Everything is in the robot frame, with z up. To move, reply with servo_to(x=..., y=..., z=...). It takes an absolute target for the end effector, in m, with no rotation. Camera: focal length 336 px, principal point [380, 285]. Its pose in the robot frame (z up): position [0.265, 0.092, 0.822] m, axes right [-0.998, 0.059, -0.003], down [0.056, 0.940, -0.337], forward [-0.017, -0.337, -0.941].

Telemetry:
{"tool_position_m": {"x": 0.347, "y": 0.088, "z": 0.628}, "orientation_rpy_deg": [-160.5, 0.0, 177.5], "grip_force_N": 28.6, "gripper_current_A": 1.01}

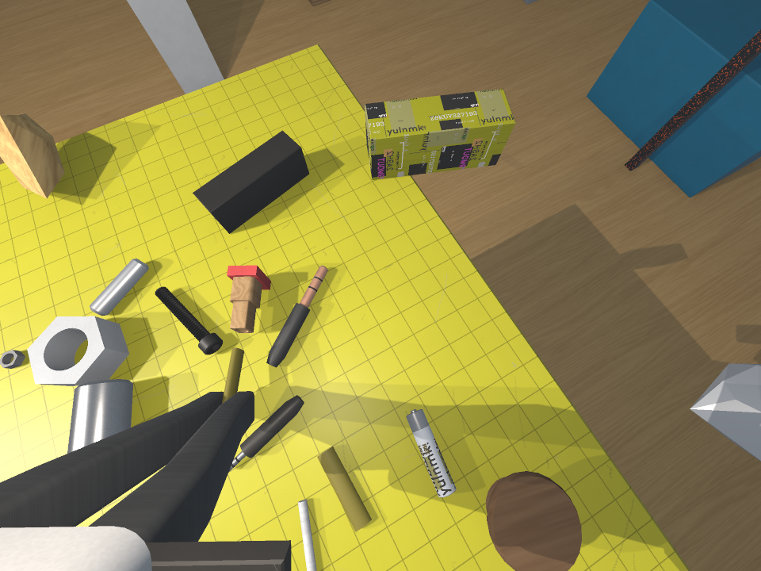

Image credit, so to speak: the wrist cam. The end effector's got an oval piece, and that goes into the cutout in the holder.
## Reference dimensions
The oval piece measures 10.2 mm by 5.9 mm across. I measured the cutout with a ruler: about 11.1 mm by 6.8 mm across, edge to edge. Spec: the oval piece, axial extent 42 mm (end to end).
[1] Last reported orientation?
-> [-160.5, 0.0, 177.5]
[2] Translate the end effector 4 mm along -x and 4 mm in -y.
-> servo_to(x=0.343, y=0.084, z=0.628)
